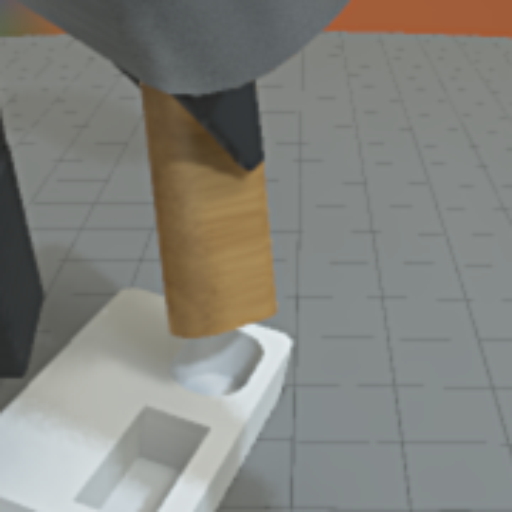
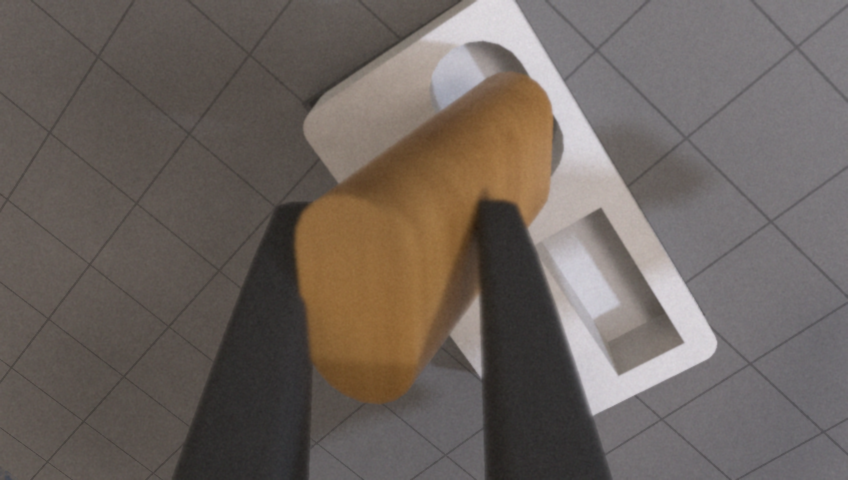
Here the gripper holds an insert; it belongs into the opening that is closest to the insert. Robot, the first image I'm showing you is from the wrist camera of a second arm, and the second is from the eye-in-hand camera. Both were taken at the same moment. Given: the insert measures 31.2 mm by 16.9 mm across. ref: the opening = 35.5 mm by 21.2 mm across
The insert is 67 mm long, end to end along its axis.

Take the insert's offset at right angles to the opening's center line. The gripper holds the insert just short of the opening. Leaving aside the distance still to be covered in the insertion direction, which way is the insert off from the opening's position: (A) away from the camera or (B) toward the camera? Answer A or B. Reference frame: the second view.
A
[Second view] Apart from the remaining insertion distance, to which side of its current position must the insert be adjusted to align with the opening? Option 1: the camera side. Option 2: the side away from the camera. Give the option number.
1
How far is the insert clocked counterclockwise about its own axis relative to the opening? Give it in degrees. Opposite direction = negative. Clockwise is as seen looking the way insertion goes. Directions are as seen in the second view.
-33
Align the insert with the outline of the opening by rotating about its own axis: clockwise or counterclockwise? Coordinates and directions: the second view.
counterclockwise
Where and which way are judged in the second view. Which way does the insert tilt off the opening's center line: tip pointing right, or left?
right
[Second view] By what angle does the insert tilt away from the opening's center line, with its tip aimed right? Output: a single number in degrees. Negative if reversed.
20
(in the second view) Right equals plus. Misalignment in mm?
2 mm
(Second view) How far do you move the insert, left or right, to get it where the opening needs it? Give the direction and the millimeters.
2 mm left
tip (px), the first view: [224, 320]
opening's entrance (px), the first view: [217, 359]
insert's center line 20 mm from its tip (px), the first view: [216, 245]
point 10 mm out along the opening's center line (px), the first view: [223, 328]
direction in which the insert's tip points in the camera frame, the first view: [0.10, 0.95, 0.30]
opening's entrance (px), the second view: [497, 119]
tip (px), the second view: [510, 149]
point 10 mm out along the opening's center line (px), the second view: [498, 132]
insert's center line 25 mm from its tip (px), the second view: [466, 193]
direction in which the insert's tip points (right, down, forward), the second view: [0.39, -0.40, 0.83]
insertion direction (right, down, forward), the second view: [0.05, -0.39, 0.92]
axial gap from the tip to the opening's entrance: 14 mm
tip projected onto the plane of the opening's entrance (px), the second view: [507, 130]
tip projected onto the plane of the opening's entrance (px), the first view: [216, 365]
